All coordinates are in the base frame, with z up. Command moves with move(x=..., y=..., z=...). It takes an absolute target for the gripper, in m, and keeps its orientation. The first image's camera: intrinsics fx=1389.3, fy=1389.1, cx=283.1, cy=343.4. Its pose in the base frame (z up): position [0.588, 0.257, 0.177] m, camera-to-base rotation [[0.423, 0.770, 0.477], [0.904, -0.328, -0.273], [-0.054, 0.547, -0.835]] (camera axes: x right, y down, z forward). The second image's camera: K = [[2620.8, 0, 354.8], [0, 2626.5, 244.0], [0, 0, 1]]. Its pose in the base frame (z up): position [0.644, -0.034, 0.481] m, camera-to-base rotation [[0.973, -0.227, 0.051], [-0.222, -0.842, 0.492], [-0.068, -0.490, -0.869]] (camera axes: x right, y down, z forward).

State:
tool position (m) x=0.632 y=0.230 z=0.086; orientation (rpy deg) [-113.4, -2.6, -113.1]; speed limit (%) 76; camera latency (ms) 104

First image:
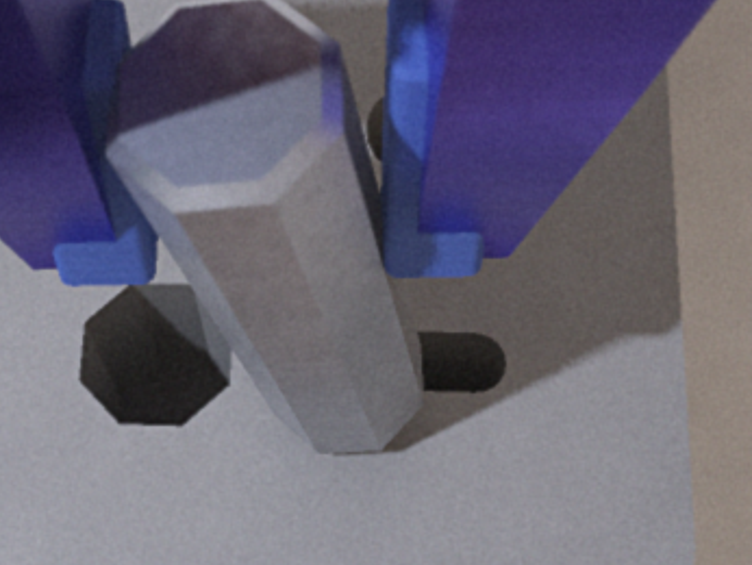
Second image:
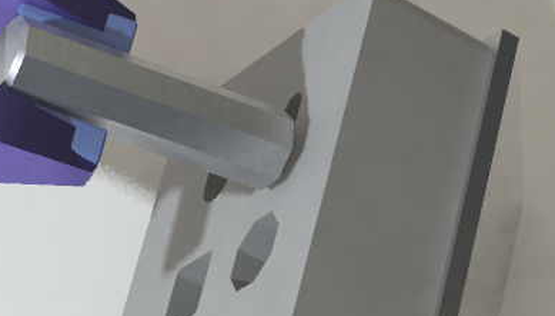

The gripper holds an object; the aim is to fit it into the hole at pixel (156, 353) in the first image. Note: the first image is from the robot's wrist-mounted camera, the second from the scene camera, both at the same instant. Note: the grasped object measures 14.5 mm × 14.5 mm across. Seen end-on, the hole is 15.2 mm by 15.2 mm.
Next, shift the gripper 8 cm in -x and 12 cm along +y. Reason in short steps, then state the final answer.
Now at x=0.632 y=0.230 z=0.086
Move by x=-0.080 y=0.120 z=0.000
x: 0.632 - 0.080 = 0.552
y: 0.230 + 0.120 = 0.350
z: 0.086 + 0.000 = 0.086
Answer: move(x=0.552, y=0.350, z=0.086)
